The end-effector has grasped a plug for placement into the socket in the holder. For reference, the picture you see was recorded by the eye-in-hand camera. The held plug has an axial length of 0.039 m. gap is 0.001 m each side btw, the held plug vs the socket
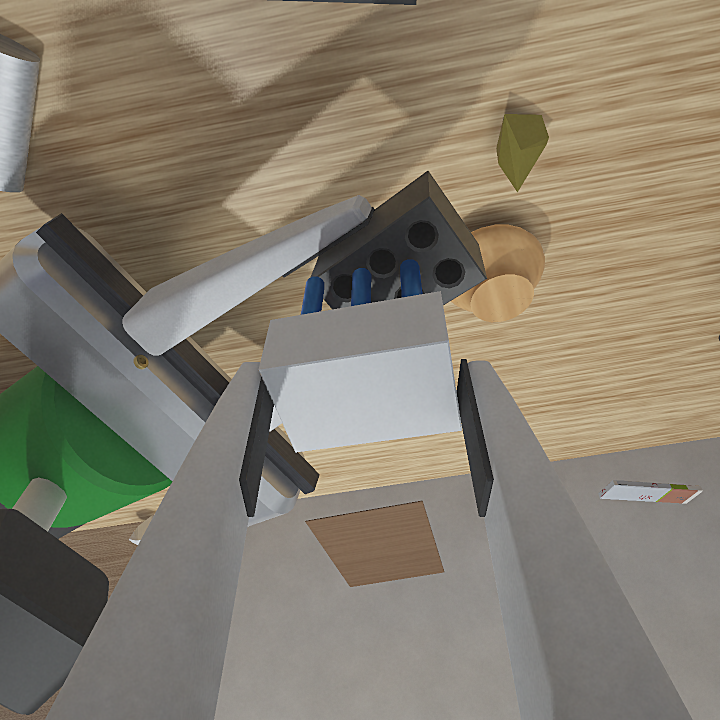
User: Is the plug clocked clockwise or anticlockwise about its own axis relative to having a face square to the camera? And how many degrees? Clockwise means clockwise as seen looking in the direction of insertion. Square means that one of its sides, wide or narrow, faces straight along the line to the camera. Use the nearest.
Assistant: anticlockwise, 13 deg
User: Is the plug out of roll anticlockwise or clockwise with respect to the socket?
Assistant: clockwise
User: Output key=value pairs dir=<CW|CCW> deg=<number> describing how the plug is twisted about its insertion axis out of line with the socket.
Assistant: dir=CW deg=26
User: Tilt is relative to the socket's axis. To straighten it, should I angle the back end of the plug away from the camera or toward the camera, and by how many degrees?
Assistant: Toward the camera, 7 degrees
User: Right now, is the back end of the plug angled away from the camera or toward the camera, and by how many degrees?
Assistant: Away from the camera, 7 degrees
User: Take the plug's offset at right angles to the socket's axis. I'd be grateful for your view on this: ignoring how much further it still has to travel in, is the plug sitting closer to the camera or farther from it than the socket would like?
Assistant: farther
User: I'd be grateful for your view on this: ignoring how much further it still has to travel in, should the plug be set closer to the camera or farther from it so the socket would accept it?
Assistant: closer
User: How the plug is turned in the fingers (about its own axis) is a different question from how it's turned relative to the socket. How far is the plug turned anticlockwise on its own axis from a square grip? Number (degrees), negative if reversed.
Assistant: 12
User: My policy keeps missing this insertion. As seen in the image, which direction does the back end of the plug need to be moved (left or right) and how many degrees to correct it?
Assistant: Left, 5 degrees
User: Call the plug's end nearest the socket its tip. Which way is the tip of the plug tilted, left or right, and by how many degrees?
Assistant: Left, 5 degrees
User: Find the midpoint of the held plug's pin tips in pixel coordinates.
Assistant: [366, 295]
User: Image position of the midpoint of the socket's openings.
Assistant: [396, 281]
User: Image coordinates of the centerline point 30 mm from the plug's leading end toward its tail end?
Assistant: [365, 374]
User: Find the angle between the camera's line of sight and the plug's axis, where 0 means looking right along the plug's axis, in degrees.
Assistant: 34 deg
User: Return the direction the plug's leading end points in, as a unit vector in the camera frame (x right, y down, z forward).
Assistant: [0.02, -0.65, 0.76]
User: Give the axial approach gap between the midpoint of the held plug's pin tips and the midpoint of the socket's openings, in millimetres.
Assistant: 3.1 mm
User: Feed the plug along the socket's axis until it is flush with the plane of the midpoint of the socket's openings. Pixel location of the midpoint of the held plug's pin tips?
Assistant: [367, 290]
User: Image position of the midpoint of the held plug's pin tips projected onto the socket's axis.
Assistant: [395, 286]
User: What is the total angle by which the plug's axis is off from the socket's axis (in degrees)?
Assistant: 9 deg
